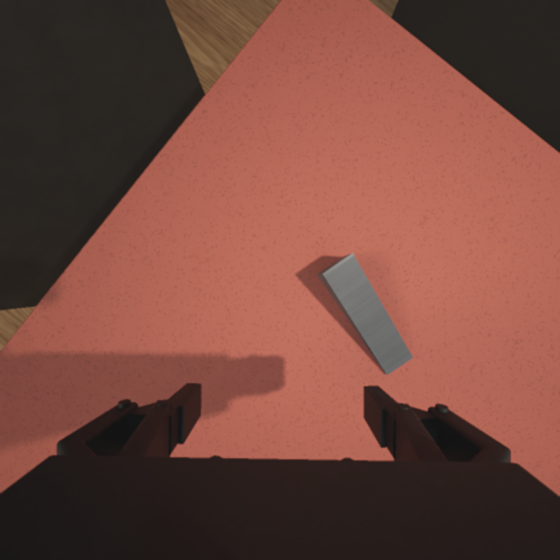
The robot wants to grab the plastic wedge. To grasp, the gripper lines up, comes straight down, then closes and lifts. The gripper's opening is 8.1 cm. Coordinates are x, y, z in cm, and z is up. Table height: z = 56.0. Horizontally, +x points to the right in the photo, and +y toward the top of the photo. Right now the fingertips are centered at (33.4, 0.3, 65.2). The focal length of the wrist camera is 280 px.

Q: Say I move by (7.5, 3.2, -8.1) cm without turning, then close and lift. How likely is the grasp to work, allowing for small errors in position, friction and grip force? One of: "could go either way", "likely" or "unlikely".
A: could go either way

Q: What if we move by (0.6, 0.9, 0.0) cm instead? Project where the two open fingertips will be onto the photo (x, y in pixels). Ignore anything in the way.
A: (213, 382) and (375, 384)

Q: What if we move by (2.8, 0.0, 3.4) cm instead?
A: (248, 437) and (462, 440)
